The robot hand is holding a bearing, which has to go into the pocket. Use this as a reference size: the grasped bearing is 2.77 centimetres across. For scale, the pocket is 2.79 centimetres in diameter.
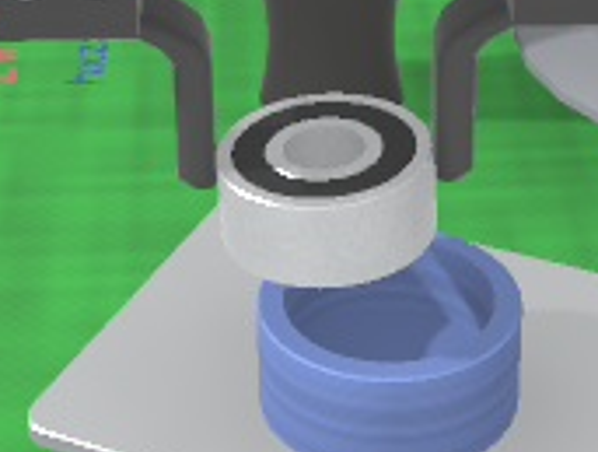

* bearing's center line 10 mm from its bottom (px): [324, 159]
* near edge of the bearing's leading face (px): [328, 287]
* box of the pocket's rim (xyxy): [283, 238, 495, 362]
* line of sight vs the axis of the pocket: 55 degrees
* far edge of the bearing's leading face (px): [331, 168]
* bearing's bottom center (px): [329, 225]
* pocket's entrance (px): [389, 297]
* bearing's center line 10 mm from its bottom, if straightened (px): [329, 158]
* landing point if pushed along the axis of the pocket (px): [330, 299]

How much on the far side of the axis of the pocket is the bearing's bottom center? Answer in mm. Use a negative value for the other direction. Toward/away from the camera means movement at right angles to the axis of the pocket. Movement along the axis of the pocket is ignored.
-0.3
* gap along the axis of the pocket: 11.5 mm
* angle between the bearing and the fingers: 3 degrees
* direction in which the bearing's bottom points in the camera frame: [0.06, 0.88, 0.47]
